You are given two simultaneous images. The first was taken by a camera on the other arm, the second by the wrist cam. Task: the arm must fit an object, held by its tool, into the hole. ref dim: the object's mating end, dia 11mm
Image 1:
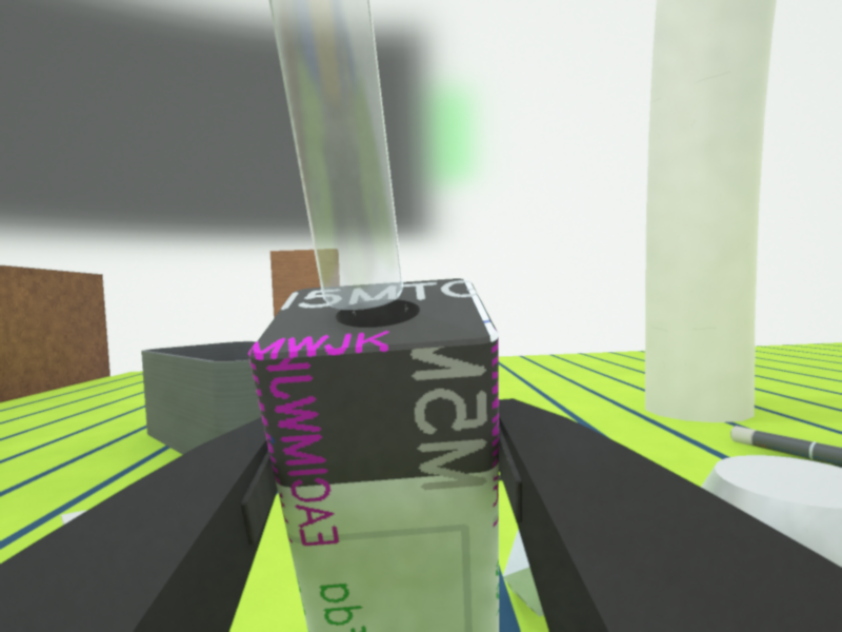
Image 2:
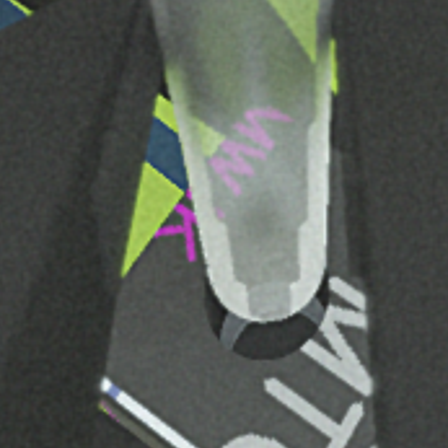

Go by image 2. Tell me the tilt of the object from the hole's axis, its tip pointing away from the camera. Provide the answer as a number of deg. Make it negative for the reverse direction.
-1

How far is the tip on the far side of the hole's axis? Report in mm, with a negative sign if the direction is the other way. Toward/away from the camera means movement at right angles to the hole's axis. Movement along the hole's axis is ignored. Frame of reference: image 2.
2

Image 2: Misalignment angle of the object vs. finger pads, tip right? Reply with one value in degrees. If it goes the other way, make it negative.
-2
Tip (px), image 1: (364, 297)
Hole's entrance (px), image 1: (378, 312)
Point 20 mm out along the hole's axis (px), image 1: (363, 163)
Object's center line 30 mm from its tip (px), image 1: (327, 49)
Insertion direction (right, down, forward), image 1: [0.06, 0.93, 0.36]
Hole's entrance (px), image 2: (267, 291)
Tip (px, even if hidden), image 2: (267, 262)
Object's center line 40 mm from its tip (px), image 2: (250, 74)
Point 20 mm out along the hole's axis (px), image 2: (254, 225)
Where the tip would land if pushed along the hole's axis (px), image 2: (268, 270)
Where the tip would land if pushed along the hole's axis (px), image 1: (366, 315)

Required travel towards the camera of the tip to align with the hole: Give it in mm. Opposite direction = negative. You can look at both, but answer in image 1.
-1
